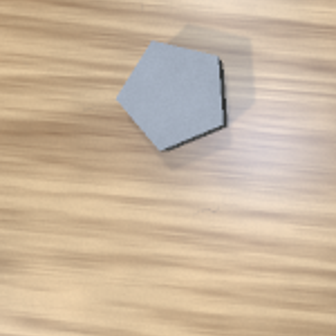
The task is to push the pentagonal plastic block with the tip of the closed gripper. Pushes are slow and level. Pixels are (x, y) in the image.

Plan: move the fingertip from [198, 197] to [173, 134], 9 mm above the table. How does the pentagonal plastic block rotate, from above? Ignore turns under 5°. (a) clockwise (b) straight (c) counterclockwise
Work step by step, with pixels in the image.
In the image, it goes mostly up.
The center of mass is at [177, 96].
The push's line passes left of the center of mass.
Pushing up, left of the center of mass, turns it clockwise.
Answer: a
